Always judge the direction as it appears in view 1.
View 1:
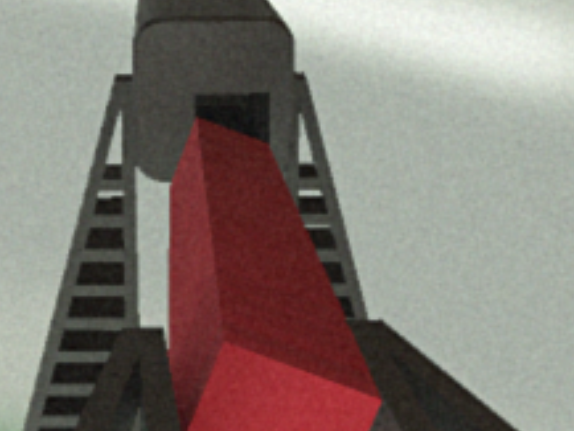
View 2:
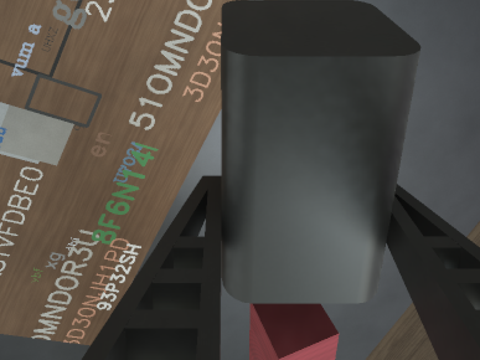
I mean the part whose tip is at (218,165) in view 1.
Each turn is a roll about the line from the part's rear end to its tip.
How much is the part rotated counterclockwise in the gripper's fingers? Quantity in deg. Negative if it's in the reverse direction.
-21
